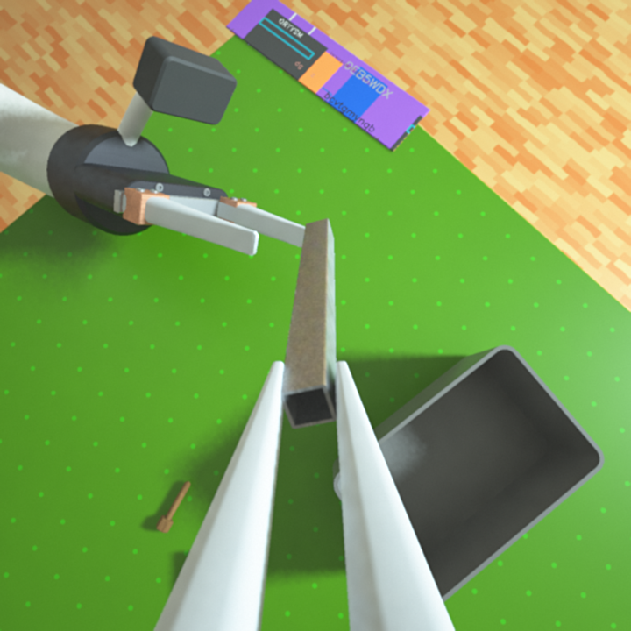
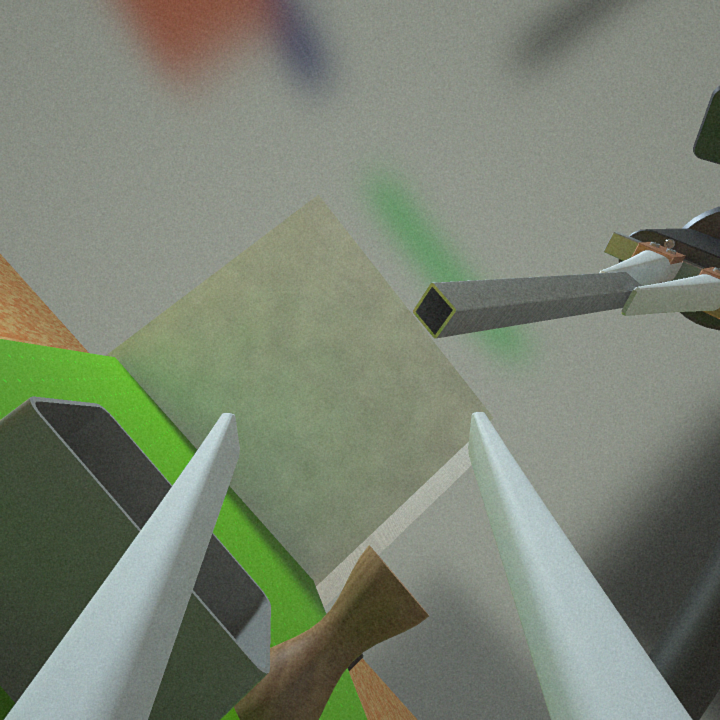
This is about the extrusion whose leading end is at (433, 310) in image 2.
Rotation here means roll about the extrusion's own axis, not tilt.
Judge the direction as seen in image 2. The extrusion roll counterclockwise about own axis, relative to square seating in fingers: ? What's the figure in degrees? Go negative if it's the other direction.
-15
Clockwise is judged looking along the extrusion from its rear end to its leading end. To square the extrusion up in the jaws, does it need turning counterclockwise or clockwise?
Clockwise
